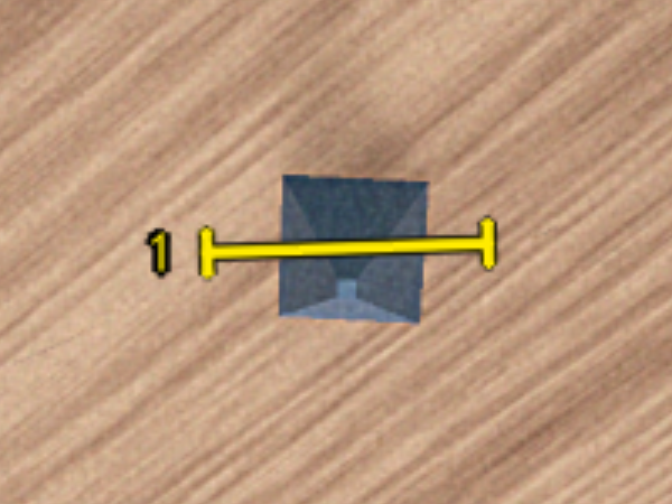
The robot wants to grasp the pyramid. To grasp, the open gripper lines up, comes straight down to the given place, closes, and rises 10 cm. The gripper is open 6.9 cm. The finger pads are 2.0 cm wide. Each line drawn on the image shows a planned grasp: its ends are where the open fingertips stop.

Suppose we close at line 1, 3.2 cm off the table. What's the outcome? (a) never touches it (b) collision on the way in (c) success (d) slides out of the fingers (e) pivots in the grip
c
